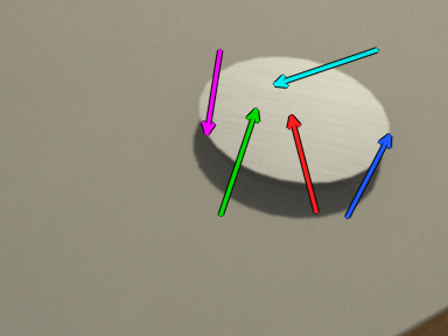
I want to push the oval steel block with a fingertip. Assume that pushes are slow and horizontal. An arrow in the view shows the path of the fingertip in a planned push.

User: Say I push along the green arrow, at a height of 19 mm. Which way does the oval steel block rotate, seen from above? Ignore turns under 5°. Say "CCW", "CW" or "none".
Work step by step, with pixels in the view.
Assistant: The push goes from [220, 214] to [255, 110].
In the view, it goes mostly up.
The center of mass is at [293, 124].
The push's line passes left of the center of mass.
Pushing up, left of the center of mass, turns it clockwise.
Answer: CW
